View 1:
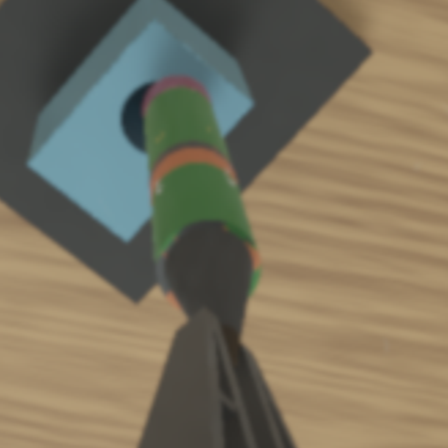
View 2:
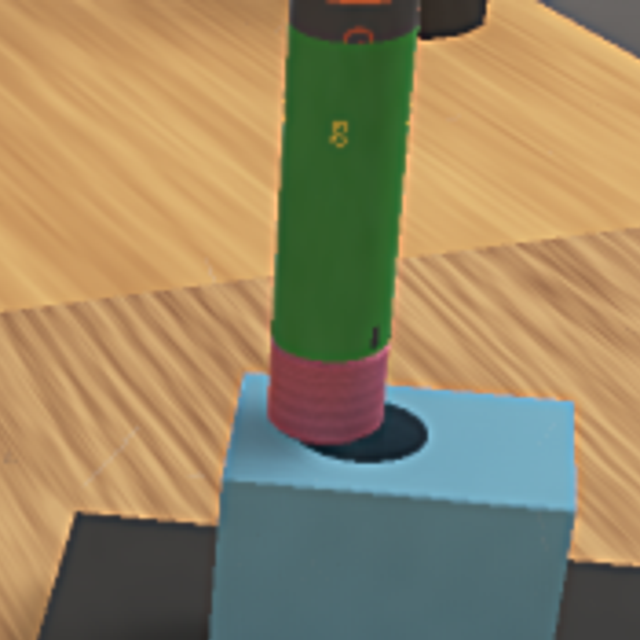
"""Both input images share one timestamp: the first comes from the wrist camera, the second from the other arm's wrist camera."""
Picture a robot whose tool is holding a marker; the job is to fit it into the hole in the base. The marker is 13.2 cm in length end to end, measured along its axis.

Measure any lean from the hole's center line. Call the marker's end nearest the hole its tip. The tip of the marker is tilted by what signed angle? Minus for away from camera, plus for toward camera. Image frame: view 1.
-2°
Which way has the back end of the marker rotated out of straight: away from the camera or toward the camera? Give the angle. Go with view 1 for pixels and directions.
Toward the camera, 2°
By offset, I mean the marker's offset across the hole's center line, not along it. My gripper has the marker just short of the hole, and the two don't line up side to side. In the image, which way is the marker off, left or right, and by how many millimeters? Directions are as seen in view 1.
Right, 4.6 mm
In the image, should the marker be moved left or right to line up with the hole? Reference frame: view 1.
Left
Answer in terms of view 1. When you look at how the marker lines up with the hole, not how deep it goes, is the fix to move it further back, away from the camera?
Yes
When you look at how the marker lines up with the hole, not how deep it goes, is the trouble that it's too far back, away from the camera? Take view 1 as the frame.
No
